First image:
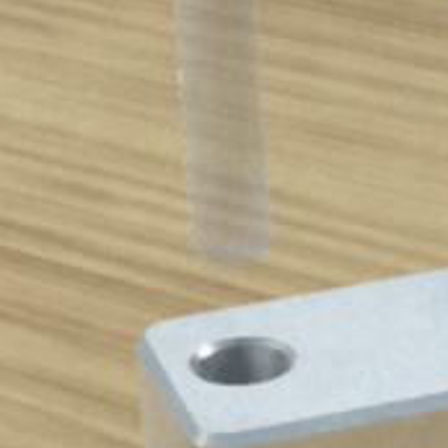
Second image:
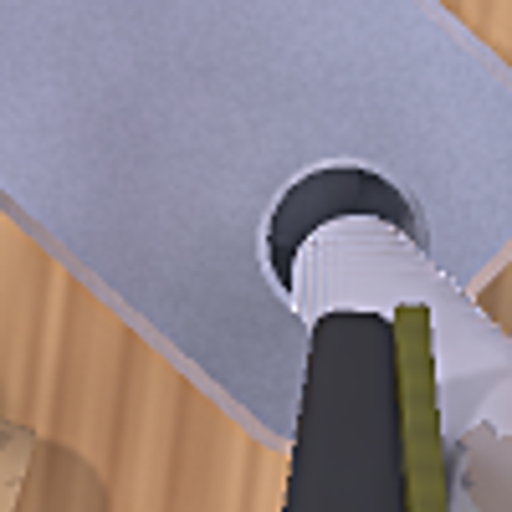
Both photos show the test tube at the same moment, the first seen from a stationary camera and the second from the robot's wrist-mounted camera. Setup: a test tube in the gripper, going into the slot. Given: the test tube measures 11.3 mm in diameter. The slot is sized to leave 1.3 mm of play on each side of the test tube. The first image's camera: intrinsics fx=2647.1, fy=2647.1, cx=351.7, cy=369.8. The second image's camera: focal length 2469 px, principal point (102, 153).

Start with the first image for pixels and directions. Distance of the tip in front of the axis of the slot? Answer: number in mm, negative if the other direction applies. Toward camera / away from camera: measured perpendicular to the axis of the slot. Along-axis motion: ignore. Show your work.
Tip at (232, 250), slot at (242, 360)
Gap along the axis ≈ 17.1 mm
Pushed straight in, it lands at (240, 357)
Its miss has a component of 3.5 px away from the viewer
Scale that way ≈ 3.1 px/mm
Offset = 3.5 / 3.1 = 1.1 mm
Answer: -1.1
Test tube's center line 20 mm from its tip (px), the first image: (223, 118)
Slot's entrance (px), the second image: (343, 242)
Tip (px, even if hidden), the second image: (355, 279)
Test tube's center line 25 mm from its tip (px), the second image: (391, 326)
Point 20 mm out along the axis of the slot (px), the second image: (369, 274)
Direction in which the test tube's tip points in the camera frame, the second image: [-0.01, -0.09, 1.00]
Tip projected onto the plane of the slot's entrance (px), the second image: (335, 252)

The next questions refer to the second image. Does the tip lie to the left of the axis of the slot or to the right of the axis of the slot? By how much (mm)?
0.8 mm left
